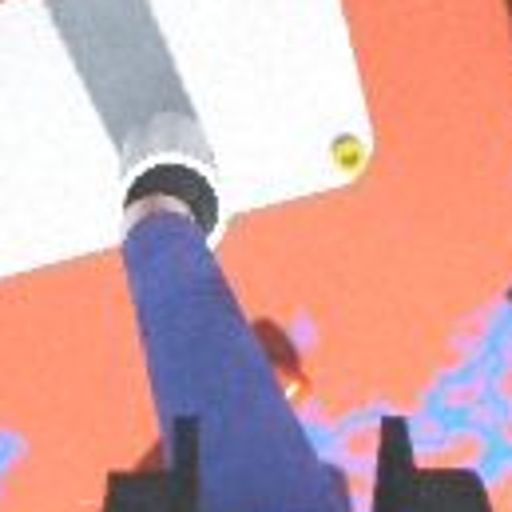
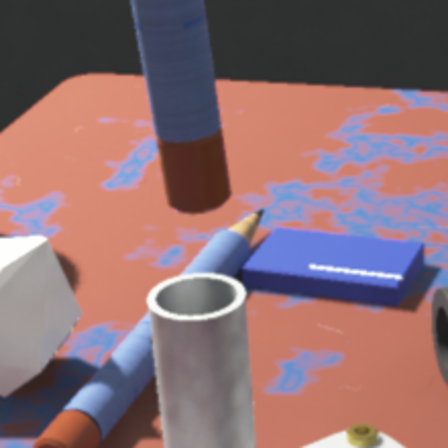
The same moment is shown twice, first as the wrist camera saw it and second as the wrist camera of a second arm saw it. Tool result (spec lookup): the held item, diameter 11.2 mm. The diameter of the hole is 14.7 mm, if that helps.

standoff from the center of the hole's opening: 17.8 mm

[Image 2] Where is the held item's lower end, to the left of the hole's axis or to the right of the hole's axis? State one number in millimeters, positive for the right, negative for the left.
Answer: 2.1

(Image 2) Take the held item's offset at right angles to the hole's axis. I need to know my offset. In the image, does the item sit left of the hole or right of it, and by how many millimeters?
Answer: Right of it, 2.1 mm
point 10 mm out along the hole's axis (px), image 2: (191, 244)
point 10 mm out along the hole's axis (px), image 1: (171, 224)
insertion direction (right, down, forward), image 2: [0.06, 0.84, 0.54]
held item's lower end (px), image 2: (200, 202)
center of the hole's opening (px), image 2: (196, 296)
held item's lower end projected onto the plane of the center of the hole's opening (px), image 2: (208, 294)

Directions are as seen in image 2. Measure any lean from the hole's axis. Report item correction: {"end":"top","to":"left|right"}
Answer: {"end":"top","to":"right"}
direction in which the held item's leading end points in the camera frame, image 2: [0.12, 0.82, 0.56]

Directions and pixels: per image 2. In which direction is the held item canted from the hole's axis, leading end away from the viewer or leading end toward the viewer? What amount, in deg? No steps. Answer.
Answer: away, 1°
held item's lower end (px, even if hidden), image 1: (157, 233)
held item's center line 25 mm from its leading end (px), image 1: (172, 276)
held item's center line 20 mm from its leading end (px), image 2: (181, 90)
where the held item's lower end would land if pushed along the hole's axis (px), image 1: (157, 208)
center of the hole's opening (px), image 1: (170, 210)

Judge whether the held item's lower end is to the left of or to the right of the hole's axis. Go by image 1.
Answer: left

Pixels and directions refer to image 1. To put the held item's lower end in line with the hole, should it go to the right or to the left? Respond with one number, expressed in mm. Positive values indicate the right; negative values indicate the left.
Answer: 2.1
